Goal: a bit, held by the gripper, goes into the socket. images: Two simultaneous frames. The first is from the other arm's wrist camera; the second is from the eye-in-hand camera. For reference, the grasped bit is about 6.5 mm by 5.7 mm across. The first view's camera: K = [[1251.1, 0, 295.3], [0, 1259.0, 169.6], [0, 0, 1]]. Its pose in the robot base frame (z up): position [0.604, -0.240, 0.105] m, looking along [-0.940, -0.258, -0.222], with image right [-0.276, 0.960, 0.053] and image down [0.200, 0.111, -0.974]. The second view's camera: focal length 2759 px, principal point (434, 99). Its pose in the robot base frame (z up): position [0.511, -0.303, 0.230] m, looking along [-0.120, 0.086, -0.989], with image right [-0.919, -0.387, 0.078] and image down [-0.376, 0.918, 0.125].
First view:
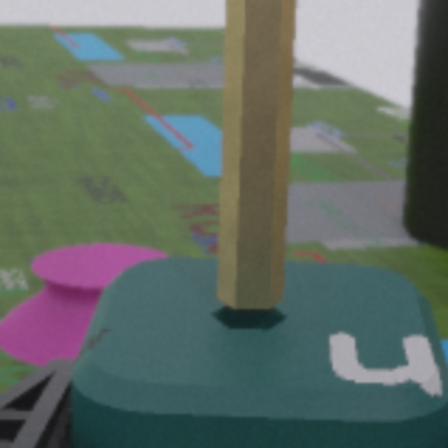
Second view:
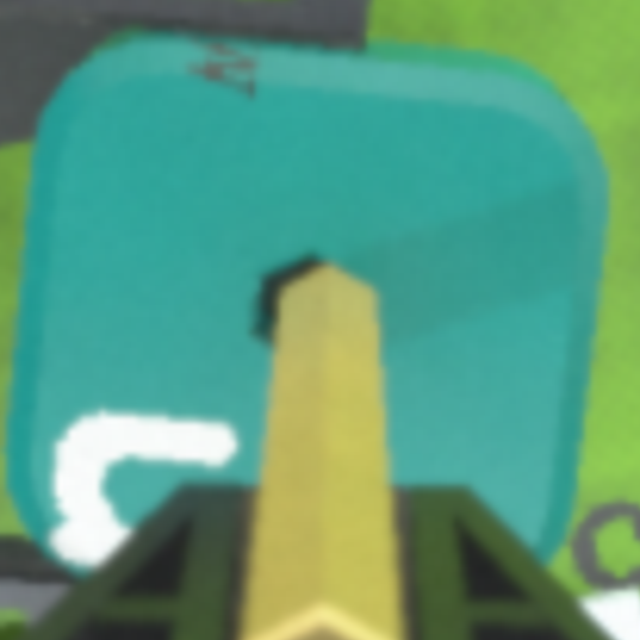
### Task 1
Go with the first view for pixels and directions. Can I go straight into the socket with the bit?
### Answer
Not yet. Twist the bit 5 degrees clockwise, as seen from its rear end. Shift the bit 1.3 mm toward the camera. Then guide it straight in.
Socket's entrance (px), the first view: (249, 315)
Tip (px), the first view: (250, 302)
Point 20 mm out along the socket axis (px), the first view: (257, 114)
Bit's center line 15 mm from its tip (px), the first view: (255, 153)
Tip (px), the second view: (328, 315)
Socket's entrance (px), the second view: (306, 311)
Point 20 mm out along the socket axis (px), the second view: (302, 380)
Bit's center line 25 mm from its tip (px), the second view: (326, 407)
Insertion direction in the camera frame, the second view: [-0.04, -0.11, 0.99]
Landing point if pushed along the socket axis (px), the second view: (328, 313)
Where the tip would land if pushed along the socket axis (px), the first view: (249, 310)
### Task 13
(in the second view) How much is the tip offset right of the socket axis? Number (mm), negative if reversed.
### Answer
1.3
